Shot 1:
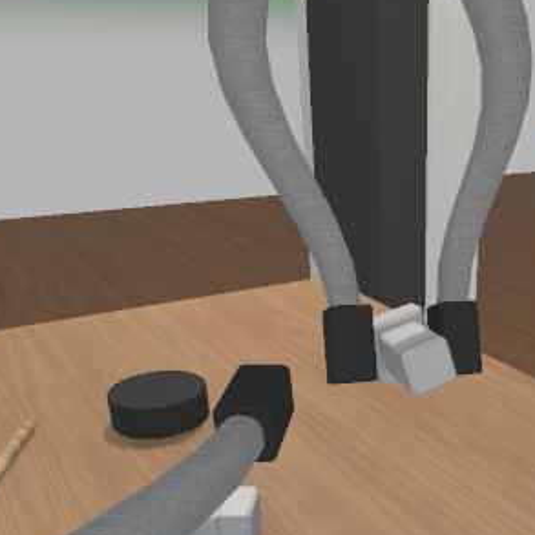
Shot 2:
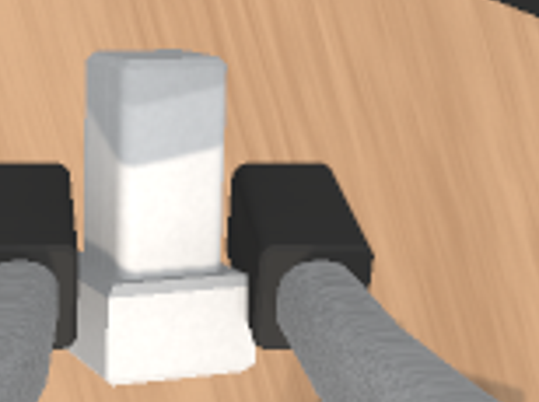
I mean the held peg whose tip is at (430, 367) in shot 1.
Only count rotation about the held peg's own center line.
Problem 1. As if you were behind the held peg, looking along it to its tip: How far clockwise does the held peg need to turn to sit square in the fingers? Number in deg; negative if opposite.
-18.1
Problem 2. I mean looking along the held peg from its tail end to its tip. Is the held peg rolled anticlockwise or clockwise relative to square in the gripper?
Clockwise
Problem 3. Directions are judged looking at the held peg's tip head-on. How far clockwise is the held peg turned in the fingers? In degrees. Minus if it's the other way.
-18.1
